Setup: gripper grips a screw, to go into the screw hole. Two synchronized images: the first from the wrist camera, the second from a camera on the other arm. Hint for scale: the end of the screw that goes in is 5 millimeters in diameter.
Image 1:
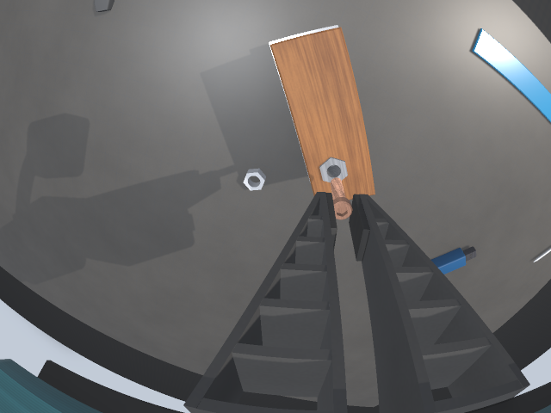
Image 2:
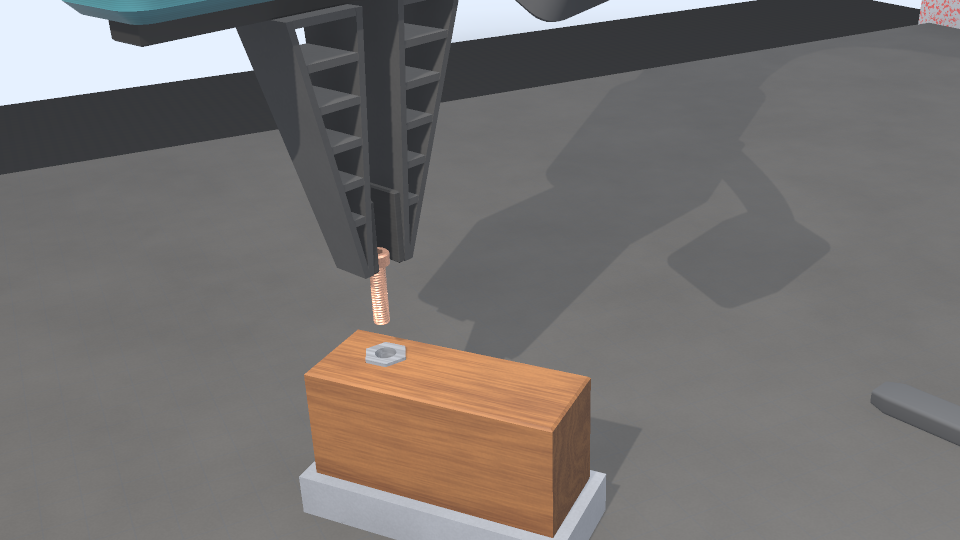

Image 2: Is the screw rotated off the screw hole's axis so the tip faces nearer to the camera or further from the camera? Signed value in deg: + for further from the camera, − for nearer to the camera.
0
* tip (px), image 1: (336, 182)
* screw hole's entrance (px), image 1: (333, 171)
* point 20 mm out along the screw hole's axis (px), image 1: (338, 192)
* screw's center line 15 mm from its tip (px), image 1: (339, 200)
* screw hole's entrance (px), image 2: (385, 352)
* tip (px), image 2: (381, 321)
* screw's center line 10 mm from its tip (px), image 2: (379, 291)
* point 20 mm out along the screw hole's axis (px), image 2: (380, 293)
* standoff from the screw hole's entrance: 10.6 mm
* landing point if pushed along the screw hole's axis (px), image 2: (384, 352)
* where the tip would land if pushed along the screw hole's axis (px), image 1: (333, 172)
